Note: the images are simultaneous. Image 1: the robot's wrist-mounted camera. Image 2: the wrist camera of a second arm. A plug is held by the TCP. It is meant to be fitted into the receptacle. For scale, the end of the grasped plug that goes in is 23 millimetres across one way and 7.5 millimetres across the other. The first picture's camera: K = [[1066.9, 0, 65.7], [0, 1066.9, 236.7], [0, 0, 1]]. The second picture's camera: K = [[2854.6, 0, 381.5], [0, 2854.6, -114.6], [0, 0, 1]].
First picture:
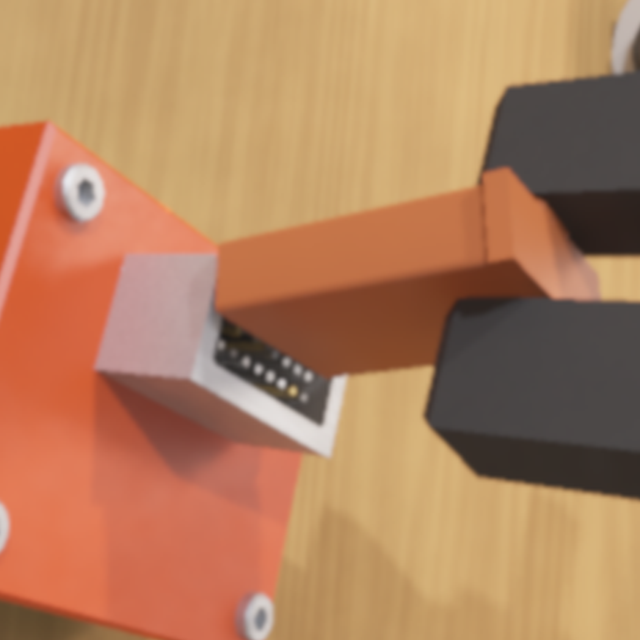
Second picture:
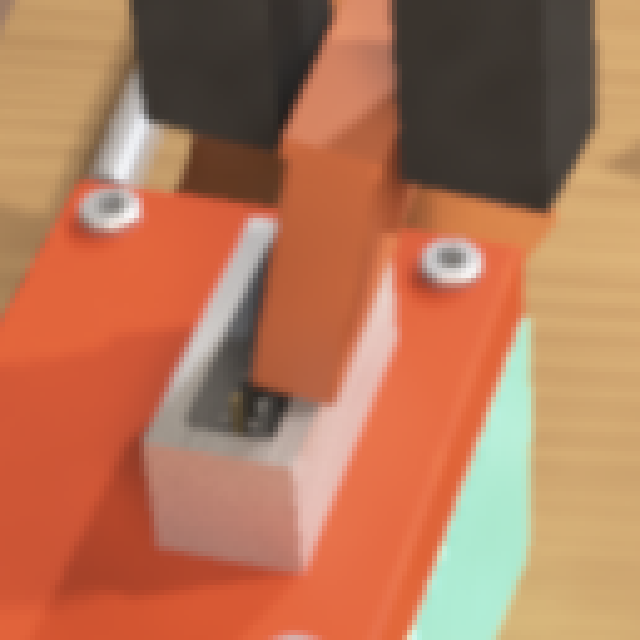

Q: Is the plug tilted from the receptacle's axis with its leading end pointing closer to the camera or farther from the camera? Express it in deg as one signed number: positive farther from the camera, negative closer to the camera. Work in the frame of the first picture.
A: -3
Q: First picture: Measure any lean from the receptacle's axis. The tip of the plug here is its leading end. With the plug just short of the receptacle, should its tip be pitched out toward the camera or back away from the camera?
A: Back away from the camera
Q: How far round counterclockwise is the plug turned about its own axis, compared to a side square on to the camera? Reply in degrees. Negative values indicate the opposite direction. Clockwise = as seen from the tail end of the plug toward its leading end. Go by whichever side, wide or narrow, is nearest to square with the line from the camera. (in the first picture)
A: -24
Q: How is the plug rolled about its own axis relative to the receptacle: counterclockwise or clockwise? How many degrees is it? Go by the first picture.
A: counterclockwise, 1°
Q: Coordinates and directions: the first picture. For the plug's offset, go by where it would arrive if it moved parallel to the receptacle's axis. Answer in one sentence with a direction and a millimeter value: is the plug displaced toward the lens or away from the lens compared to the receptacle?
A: It is displaced 2.7 mm toward the lens.
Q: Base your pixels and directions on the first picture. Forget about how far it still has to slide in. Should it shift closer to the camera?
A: No
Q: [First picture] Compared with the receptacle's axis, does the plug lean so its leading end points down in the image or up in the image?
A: down
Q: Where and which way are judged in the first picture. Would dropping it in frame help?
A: Yes
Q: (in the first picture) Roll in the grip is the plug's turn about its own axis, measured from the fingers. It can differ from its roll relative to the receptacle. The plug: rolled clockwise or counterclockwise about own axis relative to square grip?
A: counterclockwise
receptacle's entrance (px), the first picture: (279, 362)
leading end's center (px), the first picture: (274, 314)
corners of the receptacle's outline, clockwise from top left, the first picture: (229, 286), (337, 362), (323, 430), (210, 362)
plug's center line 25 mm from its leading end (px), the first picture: (520, 273)
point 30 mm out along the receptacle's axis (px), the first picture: (577, 387)
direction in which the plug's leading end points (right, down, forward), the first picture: [-0.76, 0.19, 0.62]
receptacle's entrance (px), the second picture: (270, 336)
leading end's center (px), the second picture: (328, 303)
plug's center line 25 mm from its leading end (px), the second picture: (367, 86)
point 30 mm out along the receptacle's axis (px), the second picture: (242, 58)
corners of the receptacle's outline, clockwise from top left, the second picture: (268, 239), (354, 252), (273, 441), (181, 425)
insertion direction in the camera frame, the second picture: [0.05, 0.82, 0.57]
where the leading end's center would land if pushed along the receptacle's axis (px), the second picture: (329, 311)
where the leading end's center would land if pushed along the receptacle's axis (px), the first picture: (267, 314)
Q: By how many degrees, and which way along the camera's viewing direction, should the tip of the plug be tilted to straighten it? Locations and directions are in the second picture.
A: 4° toward the camera
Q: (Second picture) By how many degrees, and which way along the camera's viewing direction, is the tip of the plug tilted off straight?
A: 4° away from the camera
